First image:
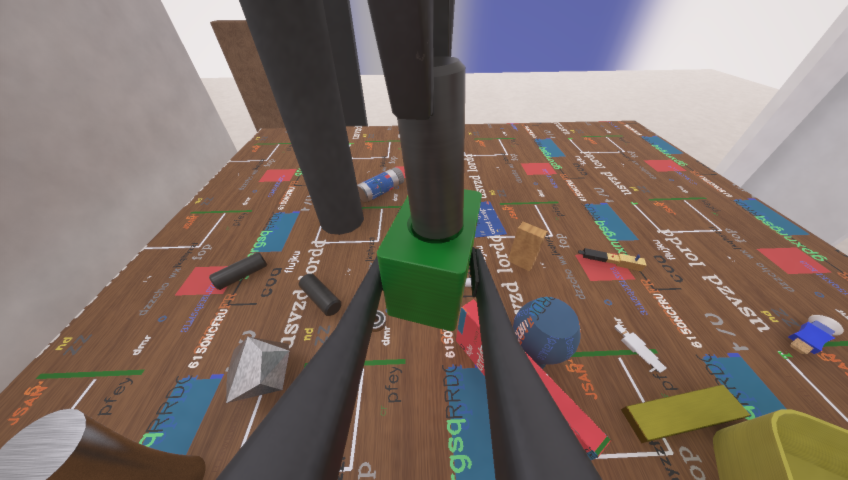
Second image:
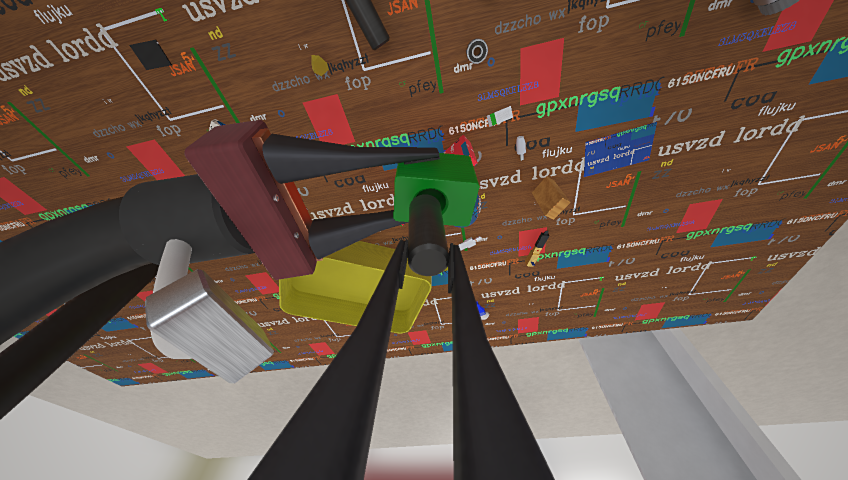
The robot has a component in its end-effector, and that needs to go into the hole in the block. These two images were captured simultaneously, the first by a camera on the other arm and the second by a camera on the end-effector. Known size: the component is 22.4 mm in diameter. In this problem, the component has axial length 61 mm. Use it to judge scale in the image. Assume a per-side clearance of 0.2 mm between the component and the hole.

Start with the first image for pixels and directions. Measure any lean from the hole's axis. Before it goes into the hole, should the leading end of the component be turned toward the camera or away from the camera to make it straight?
away

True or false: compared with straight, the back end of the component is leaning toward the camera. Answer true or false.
false

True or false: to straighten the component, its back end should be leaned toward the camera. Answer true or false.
true

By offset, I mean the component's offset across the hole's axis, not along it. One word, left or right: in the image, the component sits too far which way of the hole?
right

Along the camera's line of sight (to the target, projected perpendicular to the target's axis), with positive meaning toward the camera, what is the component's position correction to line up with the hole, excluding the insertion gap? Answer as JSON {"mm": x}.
{"mm": -4.0}

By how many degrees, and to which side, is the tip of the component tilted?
5° to the right

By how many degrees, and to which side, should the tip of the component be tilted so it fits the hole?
5° to the left
